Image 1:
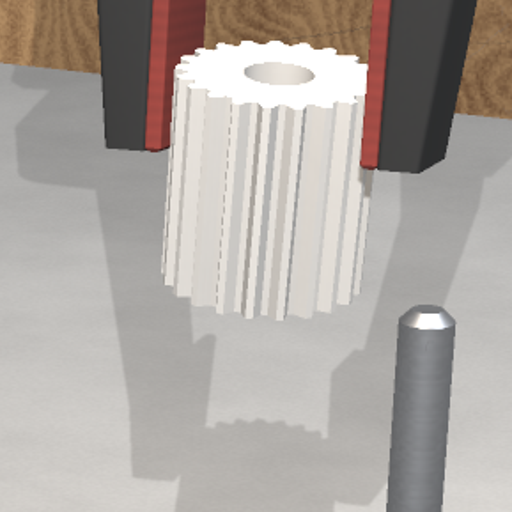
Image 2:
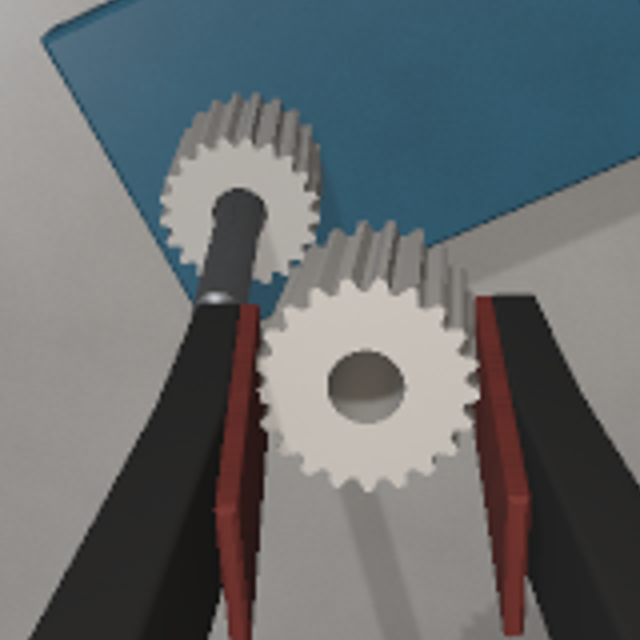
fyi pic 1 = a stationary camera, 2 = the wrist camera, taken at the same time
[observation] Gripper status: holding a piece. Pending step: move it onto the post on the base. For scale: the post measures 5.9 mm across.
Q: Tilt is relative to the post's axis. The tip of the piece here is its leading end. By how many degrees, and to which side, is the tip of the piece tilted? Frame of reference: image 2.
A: 5° to the right
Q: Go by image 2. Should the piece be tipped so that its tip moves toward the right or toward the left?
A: Its tip should move toward the left.
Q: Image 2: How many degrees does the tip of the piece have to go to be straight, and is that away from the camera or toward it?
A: 6°, toward the camera
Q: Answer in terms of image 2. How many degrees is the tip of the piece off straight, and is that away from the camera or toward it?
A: 6°, away from the camera
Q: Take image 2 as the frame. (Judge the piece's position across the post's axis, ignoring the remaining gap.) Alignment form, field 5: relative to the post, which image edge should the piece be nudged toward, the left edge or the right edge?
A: Left edge
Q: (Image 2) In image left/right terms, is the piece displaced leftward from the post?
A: No
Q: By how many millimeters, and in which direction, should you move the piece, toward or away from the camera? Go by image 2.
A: 3 mm away from the camera
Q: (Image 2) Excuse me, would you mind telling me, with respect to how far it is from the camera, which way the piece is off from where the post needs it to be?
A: Too near the camera
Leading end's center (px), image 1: [261, 279]
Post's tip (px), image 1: [427, 309]
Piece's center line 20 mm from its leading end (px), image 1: [277, 96]
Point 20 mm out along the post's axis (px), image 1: [441, 117]
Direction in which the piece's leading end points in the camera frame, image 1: [-0.03, 0.86, 0.51]
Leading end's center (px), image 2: [379, 315]
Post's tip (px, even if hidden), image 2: [217, 322]
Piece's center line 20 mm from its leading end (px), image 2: [367, 378]
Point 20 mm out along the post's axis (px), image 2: [198, 408]
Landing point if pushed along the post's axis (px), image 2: [378, 308]
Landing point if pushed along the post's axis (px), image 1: [260, 295]
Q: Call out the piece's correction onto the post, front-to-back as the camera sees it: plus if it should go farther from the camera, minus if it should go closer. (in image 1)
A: -3 mm
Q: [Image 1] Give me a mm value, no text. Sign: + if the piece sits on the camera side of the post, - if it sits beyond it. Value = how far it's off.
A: -3
